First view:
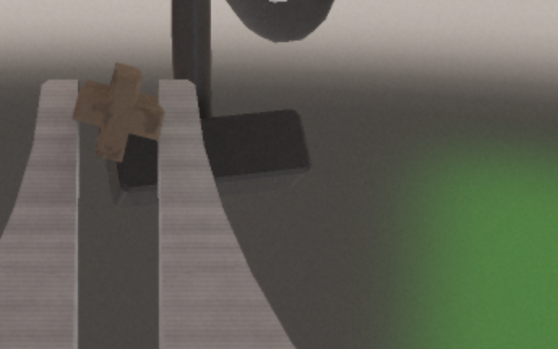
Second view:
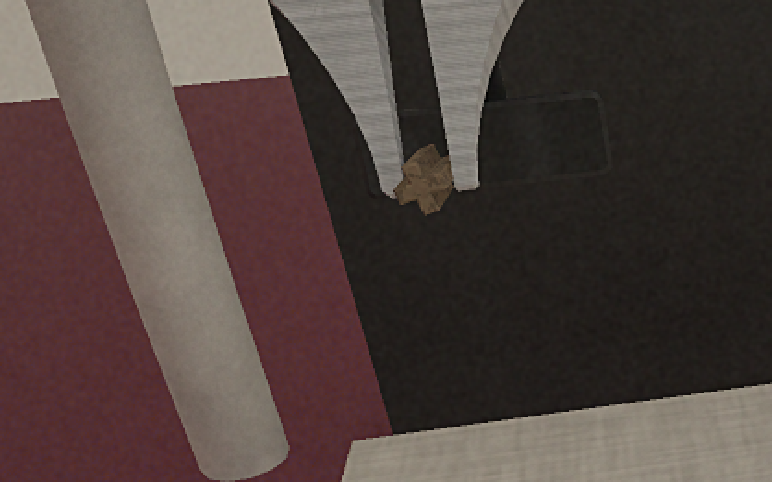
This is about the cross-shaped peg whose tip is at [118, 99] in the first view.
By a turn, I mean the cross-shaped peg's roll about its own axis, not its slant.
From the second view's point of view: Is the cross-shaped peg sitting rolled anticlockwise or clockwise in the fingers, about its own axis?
Anticlockwise
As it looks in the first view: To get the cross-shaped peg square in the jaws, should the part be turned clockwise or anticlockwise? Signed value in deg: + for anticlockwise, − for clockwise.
14
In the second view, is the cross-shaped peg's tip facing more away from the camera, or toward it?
Toward
